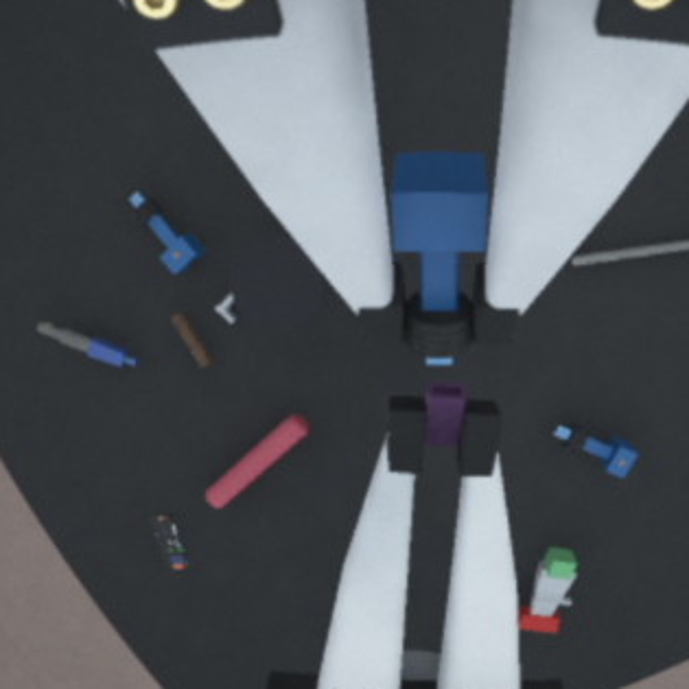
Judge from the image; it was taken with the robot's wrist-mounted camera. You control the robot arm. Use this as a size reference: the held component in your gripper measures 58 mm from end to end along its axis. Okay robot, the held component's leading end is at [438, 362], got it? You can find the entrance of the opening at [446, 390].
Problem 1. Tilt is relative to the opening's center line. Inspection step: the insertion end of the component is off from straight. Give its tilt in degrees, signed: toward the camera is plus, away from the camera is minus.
1.9°

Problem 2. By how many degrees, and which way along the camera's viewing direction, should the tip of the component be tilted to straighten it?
1.9° away from the camera

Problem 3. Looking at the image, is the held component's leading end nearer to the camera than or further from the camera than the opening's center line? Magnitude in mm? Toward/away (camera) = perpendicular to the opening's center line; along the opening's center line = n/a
Nearer, 1 mm

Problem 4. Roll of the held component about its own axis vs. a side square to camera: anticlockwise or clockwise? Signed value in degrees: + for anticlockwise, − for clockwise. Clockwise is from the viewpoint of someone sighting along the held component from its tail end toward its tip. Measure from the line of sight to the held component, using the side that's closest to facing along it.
0.0

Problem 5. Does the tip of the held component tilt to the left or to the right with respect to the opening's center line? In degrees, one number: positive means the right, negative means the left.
+5.3

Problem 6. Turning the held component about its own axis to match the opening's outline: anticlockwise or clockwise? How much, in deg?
Anticlockwise, 0.7°

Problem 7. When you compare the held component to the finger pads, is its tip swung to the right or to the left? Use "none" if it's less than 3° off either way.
none

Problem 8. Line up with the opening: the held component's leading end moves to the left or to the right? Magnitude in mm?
Right, 3 mm
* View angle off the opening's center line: 40.6°
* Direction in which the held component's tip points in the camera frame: [0.01, 0.72, 0.70]
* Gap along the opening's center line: 12 mm
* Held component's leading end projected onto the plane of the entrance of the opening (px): [434, 390]
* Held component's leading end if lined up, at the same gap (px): [451, 362]
